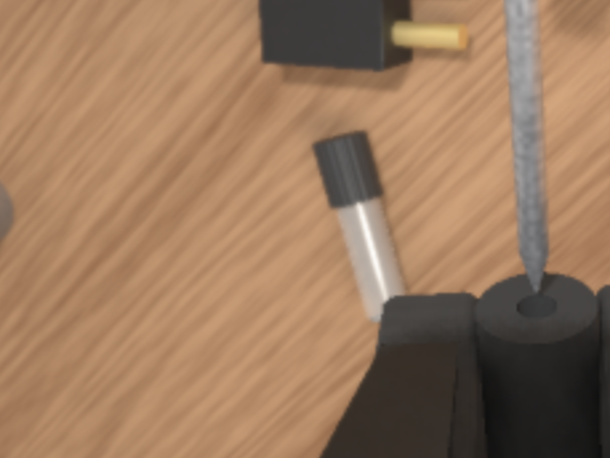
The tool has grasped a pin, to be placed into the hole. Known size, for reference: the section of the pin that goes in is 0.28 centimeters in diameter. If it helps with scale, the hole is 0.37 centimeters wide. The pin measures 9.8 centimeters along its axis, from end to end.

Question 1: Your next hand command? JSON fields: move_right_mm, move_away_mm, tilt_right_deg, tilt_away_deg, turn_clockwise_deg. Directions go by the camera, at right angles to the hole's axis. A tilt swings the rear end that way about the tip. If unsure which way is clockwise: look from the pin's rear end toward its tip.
{"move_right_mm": 0.0, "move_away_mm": 0.0, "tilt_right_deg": 0, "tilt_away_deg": 0, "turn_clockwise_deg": 0}
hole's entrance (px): (537, 306)
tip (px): (536, 290)
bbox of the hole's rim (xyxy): [516, 294, 557, 318]
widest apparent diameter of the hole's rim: 42 px
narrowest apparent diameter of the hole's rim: 24 px
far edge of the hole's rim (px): (536, 294)
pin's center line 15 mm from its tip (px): (528, 140)
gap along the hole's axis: 1.7 mm
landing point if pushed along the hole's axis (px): (537, 306)
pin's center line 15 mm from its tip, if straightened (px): (528, 140)
